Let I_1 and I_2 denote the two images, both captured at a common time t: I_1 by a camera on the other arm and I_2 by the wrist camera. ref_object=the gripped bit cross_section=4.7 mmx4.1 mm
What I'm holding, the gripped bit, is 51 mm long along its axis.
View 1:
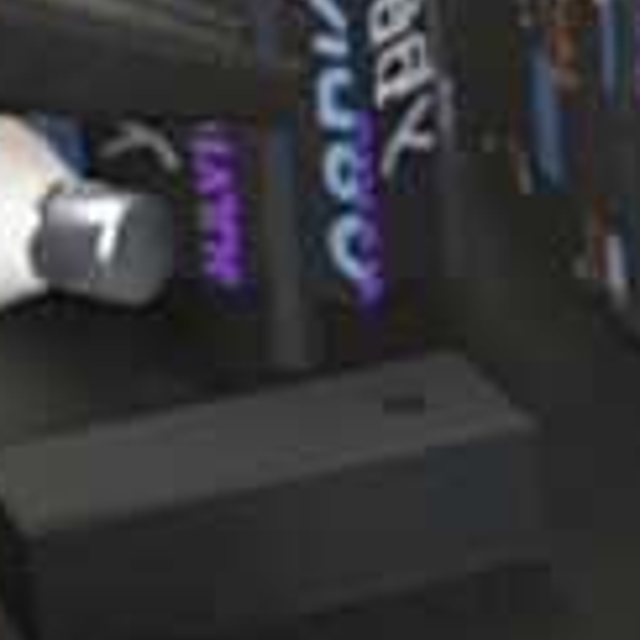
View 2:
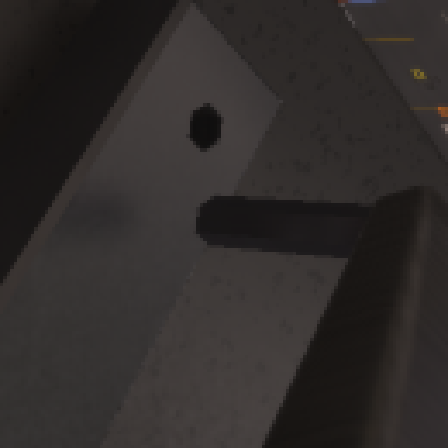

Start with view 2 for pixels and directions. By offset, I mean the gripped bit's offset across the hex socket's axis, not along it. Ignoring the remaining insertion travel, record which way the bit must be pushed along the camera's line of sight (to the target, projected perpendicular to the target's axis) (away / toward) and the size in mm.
Away, 4.6 mm
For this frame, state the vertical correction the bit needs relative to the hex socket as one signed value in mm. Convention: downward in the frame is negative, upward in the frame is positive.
+9.0 mm
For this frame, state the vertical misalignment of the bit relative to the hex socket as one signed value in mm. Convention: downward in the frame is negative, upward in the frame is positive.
-9.0 mm
